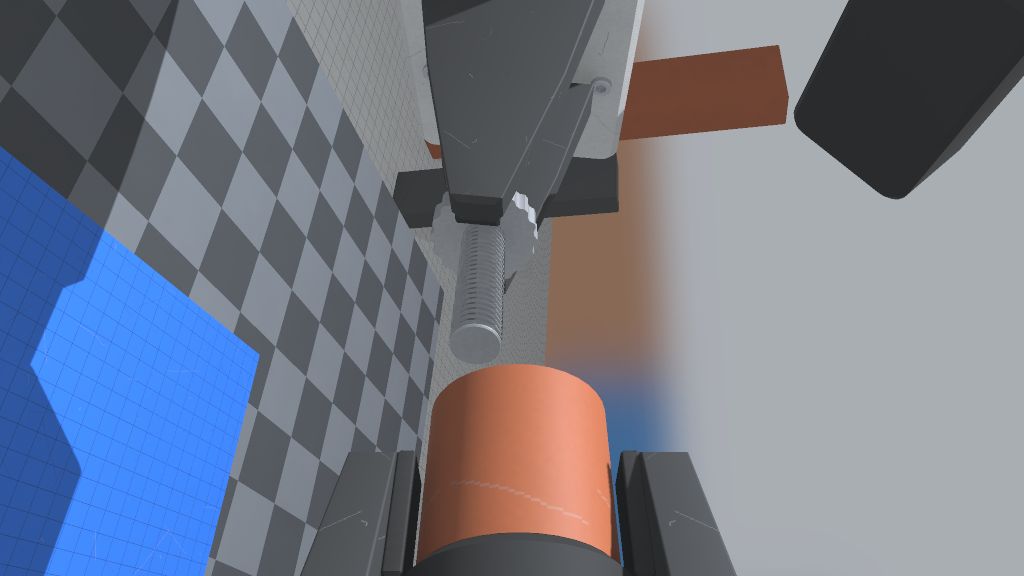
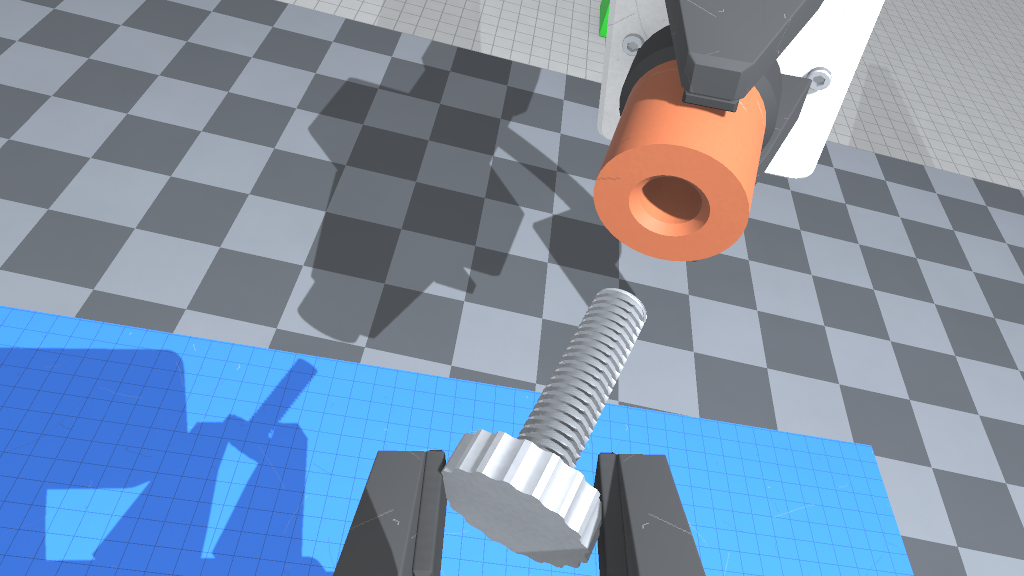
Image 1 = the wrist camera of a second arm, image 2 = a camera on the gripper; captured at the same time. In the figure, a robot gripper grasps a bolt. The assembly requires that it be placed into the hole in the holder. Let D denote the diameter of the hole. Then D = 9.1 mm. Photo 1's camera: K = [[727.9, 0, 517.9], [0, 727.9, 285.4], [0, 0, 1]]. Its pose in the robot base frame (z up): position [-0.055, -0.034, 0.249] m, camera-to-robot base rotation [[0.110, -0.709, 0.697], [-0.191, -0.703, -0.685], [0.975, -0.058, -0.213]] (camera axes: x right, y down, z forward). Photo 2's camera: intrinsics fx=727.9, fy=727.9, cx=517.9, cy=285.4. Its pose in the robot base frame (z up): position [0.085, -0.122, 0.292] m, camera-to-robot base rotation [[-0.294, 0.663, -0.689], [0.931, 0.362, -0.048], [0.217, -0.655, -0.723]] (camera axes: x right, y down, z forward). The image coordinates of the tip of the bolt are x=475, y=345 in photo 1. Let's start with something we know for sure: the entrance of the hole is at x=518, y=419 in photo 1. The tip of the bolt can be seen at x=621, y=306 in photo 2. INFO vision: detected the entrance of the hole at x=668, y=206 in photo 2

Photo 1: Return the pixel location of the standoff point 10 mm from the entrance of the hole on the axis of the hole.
x=518, y=360

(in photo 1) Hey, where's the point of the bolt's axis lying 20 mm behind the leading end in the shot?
x=481, y=268

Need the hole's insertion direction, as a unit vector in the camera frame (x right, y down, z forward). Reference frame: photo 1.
[0.00, 0.70, -0.72]

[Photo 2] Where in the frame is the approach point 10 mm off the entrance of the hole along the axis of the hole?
x=654, y=255

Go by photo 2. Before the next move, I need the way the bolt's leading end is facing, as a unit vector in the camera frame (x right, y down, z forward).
[0.45, -0.69, 0.57]

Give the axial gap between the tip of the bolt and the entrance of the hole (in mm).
15.1

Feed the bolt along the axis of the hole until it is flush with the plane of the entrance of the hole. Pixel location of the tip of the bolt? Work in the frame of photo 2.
x=644, y=232

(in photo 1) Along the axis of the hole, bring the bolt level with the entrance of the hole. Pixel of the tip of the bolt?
x=470, y=431

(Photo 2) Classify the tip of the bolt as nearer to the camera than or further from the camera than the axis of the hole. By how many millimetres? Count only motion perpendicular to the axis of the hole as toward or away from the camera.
6.5 mm further

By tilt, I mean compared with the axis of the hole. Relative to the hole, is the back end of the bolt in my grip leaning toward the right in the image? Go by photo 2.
No

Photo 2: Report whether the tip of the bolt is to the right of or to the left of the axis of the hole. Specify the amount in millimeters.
2.4 mm left

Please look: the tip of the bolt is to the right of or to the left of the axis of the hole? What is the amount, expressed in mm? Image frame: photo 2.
2.4 mm left

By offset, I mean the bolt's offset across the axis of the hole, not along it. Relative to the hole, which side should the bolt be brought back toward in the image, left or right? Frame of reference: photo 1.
Right

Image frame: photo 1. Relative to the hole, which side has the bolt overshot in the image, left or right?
Left
